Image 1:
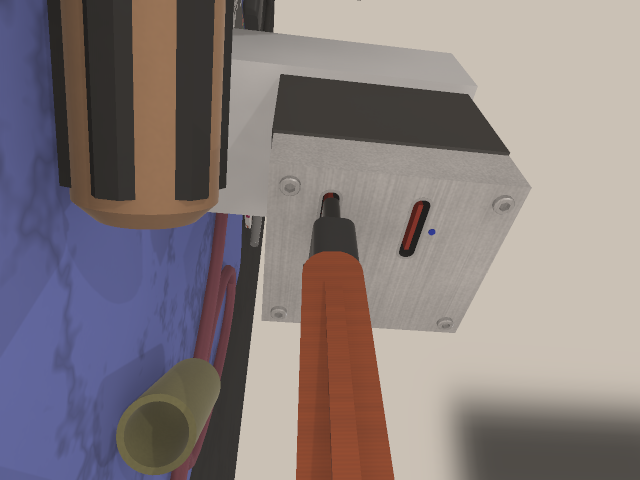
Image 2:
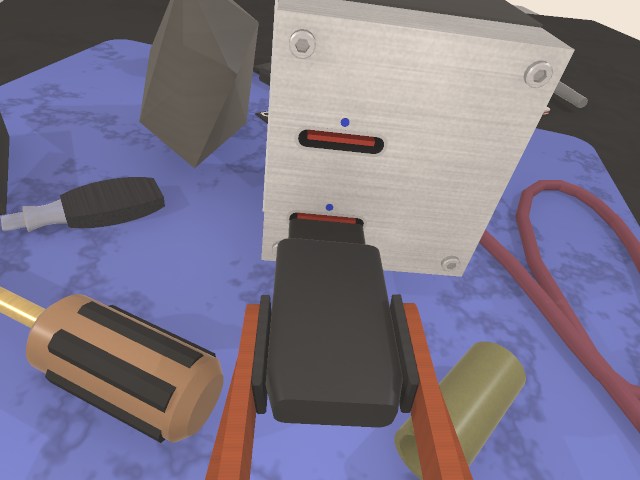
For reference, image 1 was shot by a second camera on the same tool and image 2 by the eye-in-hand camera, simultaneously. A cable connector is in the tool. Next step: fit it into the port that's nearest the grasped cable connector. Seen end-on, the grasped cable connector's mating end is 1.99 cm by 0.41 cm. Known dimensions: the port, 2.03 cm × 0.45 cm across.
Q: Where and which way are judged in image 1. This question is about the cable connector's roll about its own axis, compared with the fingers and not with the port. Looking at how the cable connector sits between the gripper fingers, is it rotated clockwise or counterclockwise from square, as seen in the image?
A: Clockwise
